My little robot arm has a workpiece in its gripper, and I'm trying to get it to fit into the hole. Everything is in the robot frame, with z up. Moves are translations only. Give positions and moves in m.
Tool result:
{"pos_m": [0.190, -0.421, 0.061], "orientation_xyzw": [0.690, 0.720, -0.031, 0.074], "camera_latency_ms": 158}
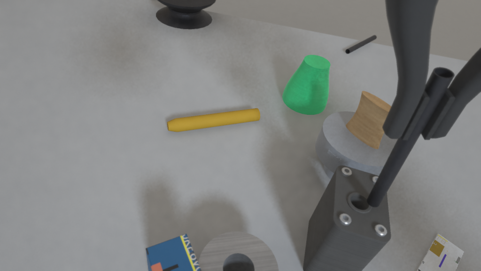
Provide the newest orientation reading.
[0.690, 0.720, -0.031, 0.074]
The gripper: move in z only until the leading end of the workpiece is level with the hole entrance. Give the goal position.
[0.190, -0.421, 0.059]
